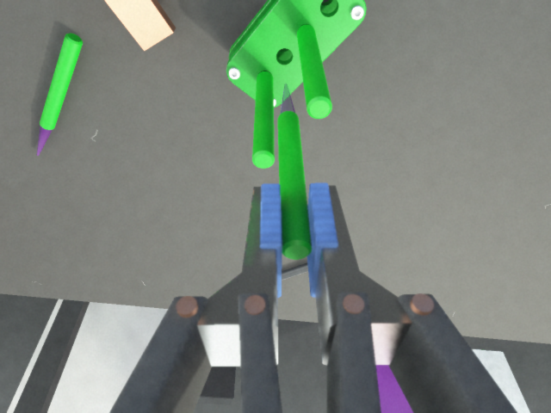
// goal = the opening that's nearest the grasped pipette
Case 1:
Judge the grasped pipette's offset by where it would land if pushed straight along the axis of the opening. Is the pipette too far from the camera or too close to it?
Too far from the camera, by 5 mm.

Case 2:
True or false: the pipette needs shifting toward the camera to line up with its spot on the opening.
True

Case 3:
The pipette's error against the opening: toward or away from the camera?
Away
